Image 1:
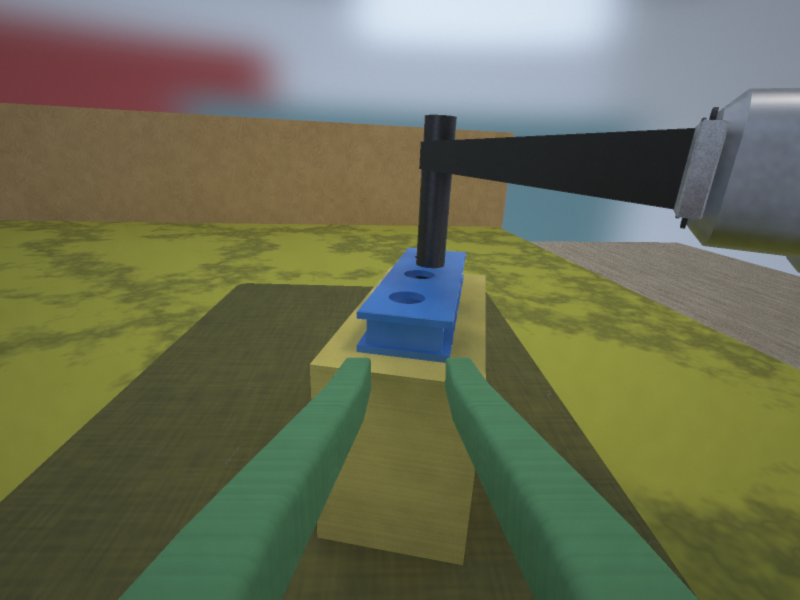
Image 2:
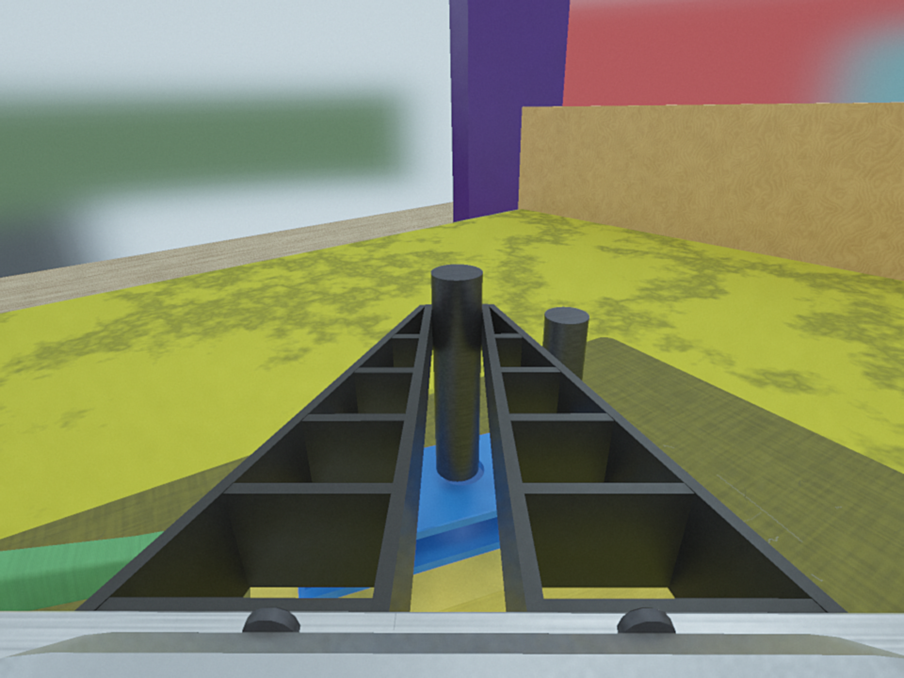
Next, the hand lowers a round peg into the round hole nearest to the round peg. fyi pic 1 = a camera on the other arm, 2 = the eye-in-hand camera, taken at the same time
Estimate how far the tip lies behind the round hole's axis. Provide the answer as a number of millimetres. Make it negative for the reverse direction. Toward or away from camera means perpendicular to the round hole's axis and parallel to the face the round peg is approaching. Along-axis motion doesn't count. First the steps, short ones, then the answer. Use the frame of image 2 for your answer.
Image 2: tip at (457, 466), round hole at (461, 469)
Image 1: tip at (430, 264), round hole at (419, 274)
Let g be the gap along the axis, d the offset away from image 2's camera, and s the offset to the right in image 2
s ≈ -1.4 mm
In image 2 it looks 0.8 mm out along the axis: 0.76 g + 0.65 d = 0.8
In image 1 it looks 5.3 mm across the axis (right is positive): -0.9 d + 0.44 s = 5.3
Solving: g = 6.7 mm, d = -6.6 mm
=> -6.6
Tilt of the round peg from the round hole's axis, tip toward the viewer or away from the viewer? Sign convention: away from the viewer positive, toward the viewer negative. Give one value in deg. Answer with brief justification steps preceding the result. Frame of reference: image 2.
Tip at (457, 466)
50 mm back along its center line: (457, 335)
If it were straight, that would be at (454, 335)
The difference has a component of 0.0 px toward the viewer
At about 1.44 px/mm, that's 0.0 / 1.44 = 0.0 mm
Its top leans asin(0.0 / 50) = 0° that way
=> 0
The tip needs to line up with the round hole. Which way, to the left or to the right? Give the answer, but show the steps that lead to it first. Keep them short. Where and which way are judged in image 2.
Tip at (457, 466), round hole at (461, 469)
Gap along the axis ≈ 6.8 mm
Pushed straight in, it lands at (457, 482)
Its miss has a component of 4.0 px to the left
Scale that way ≈ 2.82 px/mm
Offset = 4.0 / 2.82 = 1.4 mm
=> right
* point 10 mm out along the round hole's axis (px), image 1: (420, 255)
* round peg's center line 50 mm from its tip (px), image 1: (437, 161)
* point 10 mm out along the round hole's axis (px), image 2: (461, 447)
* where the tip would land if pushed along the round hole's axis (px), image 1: (429, 277)
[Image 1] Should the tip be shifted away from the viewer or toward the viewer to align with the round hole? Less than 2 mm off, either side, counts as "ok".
away
